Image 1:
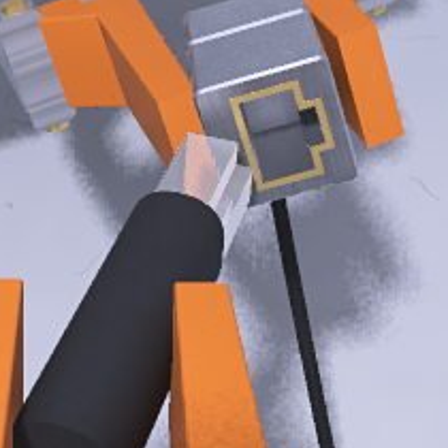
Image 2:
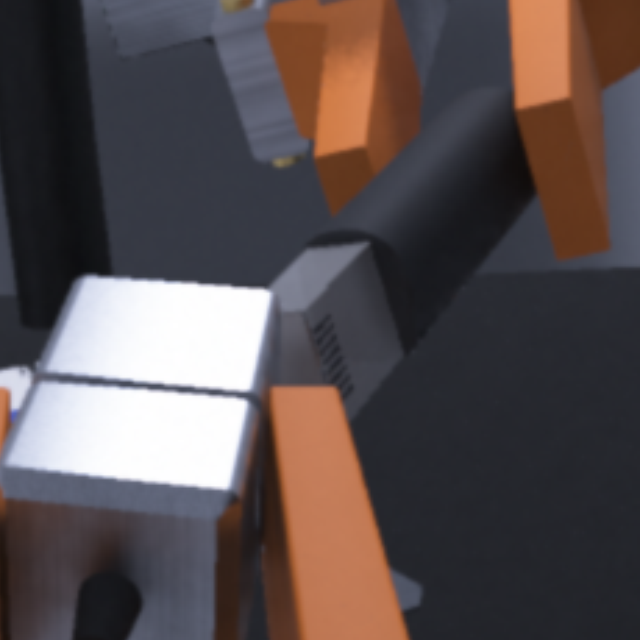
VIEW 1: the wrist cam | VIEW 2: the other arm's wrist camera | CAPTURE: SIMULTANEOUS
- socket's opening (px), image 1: (277, 136)
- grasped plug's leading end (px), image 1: (210, 174)
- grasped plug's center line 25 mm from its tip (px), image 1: (153, 287)
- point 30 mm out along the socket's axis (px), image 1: (308, 256)
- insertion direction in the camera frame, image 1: [0.03, -0.39, 0.92]
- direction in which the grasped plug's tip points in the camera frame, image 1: [0.35, -0.45, 0.82]
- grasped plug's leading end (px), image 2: (290, 374)
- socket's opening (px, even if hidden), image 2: (176, 376)
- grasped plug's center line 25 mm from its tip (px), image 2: (395, 257)
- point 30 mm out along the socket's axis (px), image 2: (221, 224)
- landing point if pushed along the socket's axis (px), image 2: (286, 395)
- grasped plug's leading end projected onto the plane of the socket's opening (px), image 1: (208, 161)

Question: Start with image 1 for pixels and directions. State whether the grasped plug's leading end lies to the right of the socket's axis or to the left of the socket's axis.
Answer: left

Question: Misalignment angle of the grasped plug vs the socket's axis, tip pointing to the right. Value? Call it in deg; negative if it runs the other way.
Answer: 19

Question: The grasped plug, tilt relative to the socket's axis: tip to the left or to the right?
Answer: right

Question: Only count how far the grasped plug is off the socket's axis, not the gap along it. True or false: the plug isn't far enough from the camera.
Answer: False

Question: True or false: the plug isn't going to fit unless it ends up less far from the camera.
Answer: True

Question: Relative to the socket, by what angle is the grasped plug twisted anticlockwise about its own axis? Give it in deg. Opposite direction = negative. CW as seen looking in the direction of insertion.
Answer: -21

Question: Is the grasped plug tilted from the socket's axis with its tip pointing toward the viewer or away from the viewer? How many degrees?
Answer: 1° toward

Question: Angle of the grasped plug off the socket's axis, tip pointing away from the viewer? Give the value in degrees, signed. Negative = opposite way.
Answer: -1
